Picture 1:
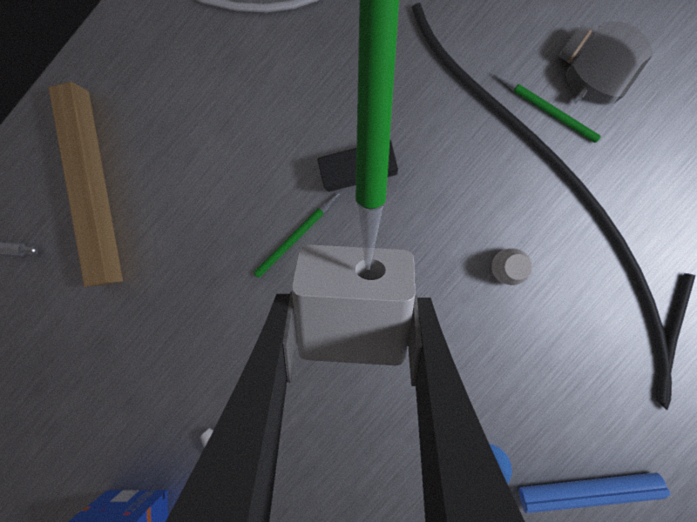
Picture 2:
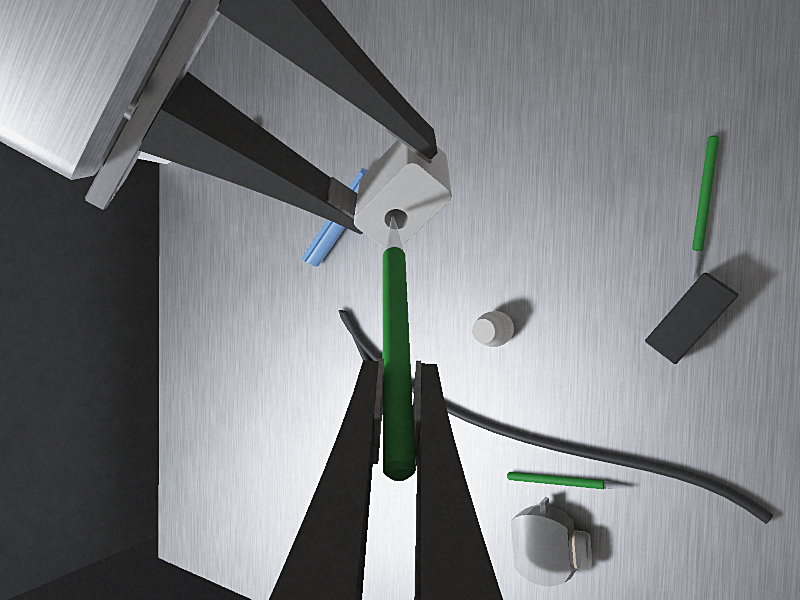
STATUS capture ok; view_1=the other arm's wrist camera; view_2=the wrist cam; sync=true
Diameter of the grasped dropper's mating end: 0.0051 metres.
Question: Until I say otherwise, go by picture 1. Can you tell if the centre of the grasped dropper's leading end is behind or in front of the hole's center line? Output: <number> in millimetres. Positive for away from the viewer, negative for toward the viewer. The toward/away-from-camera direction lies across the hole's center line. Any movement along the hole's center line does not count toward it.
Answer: -1.7
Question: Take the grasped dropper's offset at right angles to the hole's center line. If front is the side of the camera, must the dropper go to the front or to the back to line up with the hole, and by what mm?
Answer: To the back, 1.7 mm.
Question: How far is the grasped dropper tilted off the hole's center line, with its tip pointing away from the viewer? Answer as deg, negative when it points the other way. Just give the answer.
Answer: -2
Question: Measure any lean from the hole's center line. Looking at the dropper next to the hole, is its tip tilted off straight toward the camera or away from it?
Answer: Its tip is tilted off toward the camera.
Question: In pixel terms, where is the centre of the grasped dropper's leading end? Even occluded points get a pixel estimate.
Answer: (367, 268)
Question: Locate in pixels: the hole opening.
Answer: (370, 269)
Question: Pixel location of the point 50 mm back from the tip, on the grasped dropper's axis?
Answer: (378, 29)
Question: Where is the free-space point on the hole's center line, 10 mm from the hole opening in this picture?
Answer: (372, 235)
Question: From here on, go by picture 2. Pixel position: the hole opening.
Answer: (396, 219)
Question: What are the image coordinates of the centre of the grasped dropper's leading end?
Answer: (393, 218)
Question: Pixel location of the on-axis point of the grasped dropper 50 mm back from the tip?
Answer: (396, 342)
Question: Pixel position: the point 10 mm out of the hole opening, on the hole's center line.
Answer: (395, 238)
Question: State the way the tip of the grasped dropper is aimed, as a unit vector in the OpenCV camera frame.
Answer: [-0.02, -0.65, 0.76]
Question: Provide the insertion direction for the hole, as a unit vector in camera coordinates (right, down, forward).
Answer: [0.01, -0.64, 0.77]
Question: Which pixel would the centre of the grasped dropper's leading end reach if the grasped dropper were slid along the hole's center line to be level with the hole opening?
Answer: (393, 214)
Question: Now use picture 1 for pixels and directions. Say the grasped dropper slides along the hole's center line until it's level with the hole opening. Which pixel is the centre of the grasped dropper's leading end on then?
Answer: (367, 274)
